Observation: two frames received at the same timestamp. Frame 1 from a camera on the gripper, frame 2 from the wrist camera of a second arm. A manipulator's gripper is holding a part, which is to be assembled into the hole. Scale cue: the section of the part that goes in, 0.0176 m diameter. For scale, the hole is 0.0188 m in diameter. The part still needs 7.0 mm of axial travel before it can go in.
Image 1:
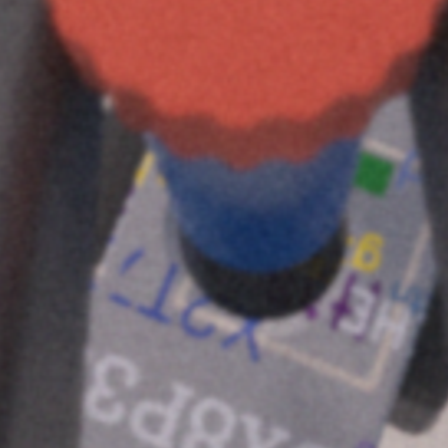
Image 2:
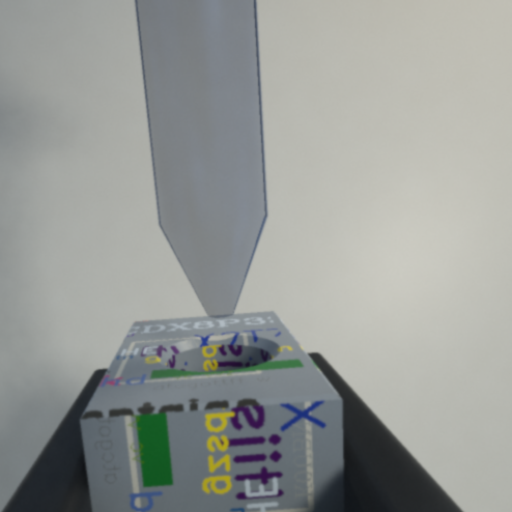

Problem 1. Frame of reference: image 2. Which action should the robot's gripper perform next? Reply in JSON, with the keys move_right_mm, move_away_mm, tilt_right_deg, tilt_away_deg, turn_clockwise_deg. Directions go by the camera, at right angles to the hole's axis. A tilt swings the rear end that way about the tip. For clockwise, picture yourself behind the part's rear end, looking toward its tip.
{"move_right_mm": -0.8, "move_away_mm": 1.8, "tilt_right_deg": 1, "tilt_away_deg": 2, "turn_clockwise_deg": 0}
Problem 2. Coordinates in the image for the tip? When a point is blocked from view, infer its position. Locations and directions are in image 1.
[260, 201]
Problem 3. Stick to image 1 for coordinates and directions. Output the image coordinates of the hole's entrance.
[263, 229]
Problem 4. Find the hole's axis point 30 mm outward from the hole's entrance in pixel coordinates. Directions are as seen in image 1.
[252, 193]
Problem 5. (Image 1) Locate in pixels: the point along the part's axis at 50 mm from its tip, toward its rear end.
[255, 96]
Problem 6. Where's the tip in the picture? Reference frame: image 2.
[220, 314]
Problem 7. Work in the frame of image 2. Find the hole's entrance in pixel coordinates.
[218, 351]
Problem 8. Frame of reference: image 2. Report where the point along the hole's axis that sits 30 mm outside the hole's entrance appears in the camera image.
[205, 175]
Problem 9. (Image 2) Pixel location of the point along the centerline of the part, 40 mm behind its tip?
[200, 56]
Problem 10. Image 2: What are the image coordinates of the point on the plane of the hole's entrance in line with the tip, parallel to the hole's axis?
[223, 353]
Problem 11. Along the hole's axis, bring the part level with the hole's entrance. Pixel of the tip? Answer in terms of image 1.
[262, 209]
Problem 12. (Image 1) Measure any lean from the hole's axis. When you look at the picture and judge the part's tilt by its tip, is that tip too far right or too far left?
The tip is too far left.
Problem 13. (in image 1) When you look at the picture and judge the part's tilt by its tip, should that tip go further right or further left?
The tip should go further right.
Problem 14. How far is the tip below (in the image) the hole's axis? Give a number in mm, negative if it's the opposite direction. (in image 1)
-2.0
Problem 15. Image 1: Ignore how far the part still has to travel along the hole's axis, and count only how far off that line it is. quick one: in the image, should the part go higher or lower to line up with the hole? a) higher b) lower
b
